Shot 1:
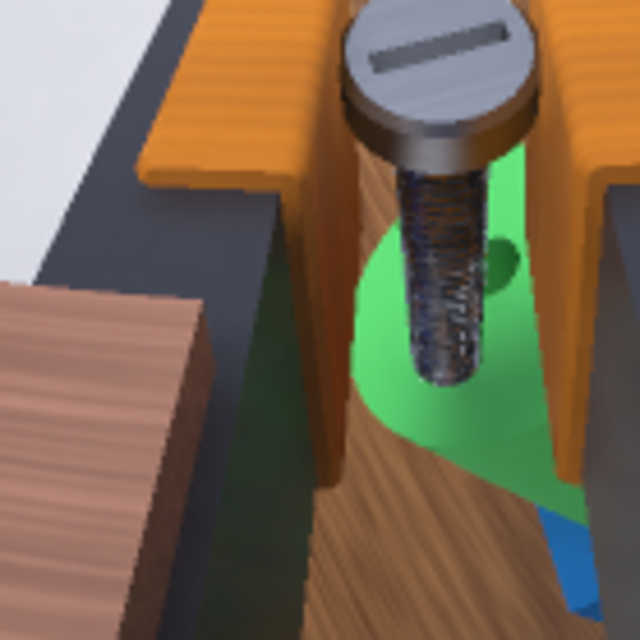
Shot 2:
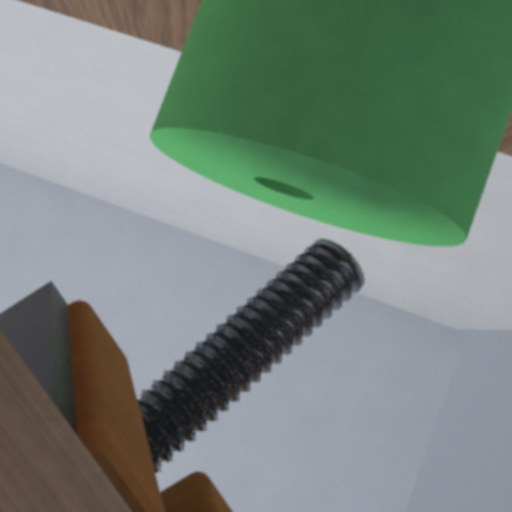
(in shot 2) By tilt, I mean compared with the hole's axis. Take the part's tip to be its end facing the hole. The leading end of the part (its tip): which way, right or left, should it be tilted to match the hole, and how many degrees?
Left, 25°

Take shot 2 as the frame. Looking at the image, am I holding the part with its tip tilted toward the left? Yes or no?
No

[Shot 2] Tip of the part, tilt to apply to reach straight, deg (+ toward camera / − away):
23°

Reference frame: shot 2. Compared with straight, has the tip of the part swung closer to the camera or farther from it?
farther

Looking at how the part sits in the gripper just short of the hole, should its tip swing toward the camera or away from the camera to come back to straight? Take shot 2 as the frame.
Its tip should swing 23° toward the camera.

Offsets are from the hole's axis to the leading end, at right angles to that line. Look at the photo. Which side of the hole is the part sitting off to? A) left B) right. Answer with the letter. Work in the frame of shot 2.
B

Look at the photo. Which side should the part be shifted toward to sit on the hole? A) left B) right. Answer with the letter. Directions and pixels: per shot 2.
A

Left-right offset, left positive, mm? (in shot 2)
-7.4 mm

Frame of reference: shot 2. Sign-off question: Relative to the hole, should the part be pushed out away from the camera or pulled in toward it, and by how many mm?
Out away from the camera, 10.5 mm
